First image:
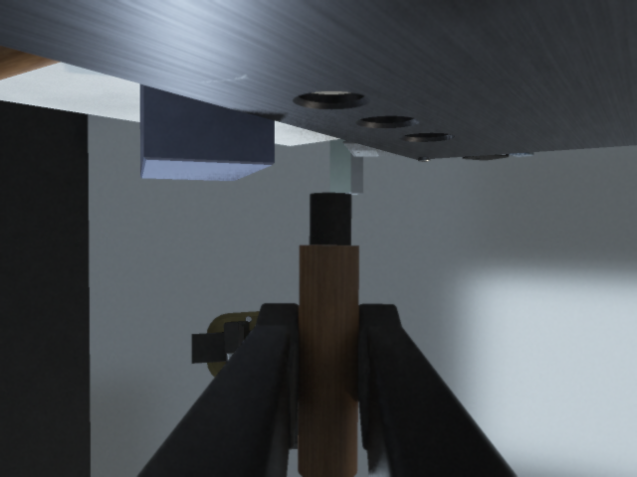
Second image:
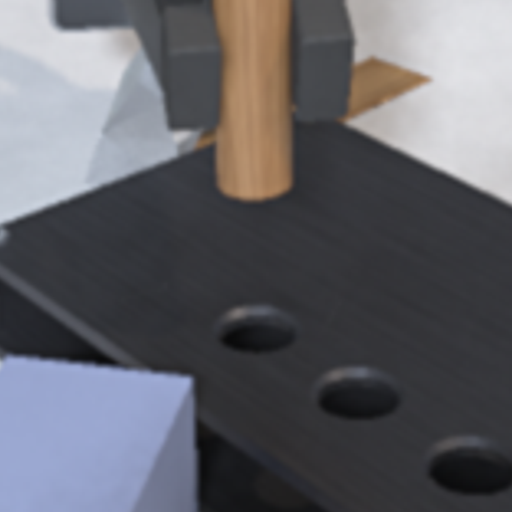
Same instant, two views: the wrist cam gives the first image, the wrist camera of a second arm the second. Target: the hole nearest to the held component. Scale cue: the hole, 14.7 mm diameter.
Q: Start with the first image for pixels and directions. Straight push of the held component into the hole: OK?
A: Yes. It's lined up and straight, so push it straight in.
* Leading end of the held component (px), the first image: (329, 245)
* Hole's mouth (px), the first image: (331, 101)
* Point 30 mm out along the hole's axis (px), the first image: (330, 237)
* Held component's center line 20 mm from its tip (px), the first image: (328, 335)
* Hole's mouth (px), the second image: (256, 329)
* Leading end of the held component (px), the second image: (254, 182)
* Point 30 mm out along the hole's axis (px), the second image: (256, 190)
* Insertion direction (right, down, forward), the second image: [0.07, 0.82, 0.57]
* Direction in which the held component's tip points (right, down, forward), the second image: [0.07, 0.84, 0.54]
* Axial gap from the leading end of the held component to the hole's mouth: 32 mm
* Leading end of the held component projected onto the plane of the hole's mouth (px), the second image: (255, 330)
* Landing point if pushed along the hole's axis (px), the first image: (329, 101)
